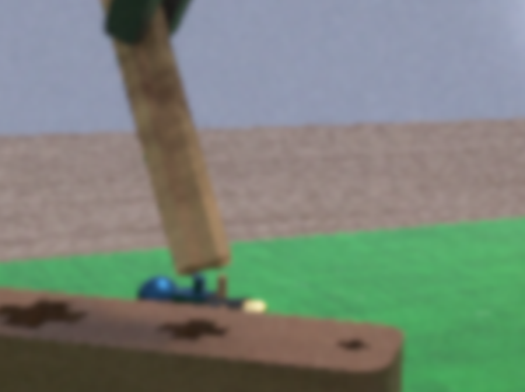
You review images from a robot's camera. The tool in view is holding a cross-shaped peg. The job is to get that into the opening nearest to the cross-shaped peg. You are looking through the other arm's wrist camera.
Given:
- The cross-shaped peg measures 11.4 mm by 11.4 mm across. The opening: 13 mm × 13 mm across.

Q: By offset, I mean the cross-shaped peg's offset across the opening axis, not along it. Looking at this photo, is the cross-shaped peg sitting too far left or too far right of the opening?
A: It's sitting too far right.

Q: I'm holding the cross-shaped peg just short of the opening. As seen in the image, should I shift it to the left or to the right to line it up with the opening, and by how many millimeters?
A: To the left, 2.0 mm

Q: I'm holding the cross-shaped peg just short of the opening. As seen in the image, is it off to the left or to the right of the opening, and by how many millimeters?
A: To the right, 2.0 mm

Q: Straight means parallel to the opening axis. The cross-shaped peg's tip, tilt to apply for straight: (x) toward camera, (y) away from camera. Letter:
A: y

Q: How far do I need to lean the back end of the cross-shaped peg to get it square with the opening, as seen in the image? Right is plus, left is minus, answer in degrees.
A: 15°

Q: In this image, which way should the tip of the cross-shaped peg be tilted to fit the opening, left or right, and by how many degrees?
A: Left, 15 degrees

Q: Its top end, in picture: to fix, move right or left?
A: right
